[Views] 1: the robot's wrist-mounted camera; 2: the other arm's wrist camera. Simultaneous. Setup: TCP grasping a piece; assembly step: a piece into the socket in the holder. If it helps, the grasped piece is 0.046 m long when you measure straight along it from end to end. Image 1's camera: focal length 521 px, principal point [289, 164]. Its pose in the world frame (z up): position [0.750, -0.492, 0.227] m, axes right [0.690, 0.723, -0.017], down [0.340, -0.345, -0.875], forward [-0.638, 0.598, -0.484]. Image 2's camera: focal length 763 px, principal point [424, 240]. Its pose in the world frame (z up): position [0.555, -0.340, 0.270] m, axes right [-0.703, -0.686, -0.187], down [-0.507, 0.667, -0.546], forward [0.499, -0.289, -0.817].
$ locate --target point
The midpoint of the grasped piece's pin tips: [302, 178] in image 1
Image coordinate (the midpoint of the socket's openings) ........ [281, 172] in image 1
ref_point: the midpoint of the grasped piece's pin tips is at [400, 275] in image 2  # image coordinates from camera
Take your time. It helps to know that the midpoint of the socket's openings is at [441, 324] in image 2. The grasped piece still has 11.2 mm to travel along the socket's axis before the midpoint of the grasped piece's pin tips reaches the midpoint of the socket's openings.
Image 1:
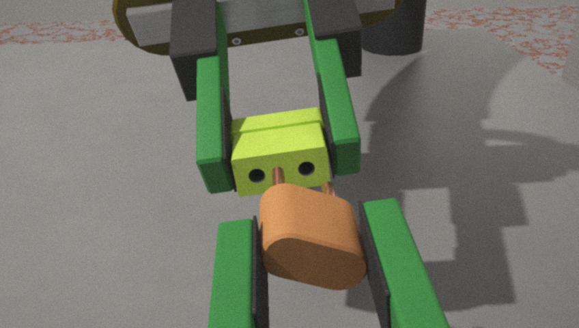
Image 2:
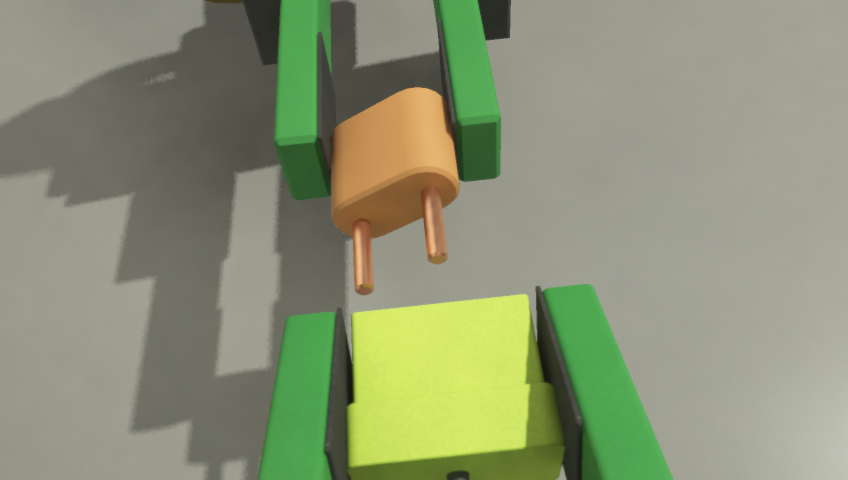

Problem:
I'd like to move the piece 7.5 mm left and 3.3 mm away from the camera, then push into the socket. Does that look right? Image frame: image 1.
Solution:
No. Turn the piece 28° counterclockwise, as seen from its rear end. Then make that move, and guide it straight in.

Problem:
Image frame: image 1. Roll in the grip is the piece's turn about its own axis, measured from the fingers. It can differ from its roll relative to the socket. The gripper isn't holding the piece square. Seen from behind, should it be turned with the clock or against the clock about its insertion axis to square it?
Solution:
It should be turned against the clock.

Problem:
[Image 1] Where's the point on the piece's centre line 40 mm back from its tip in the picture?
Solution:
[313, 251]

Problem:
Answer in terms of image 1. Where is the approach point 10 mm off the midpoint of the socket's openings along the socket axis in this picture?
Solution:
[282, 186]

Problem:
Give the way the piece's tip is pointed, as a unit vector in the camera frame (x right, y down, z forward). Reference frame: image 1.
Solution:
[-0.05, -0.51, 0.86]

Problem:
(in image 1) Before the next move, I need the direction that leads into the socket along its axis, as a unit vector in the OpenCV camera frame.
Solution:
[-0.05, -0.51, 0.86]

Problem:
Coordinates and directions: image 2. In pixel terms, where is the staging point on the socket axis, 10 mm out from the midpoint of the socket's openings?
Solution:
[437, 284]

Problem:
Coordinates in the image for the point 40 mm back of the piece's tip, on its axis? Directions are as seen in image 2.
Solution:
[390, 140]

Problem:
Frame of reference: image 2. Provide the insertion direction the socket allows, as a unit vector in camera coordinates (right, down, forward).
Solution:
[0.08, 0.80, -0.59]

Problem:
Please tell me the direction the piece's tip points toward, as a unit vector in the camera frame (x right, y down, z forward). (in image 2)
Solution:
[0.08, 0.80, -0.59]

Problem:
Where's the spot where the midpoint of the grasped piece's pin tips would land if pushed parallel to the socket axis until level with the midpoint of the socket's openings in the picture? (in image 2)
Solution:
[403, 321]

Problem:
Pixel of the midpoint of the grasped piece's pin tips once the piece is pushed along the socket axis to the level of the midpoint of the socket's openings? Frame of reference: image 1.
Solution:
[300, 162]
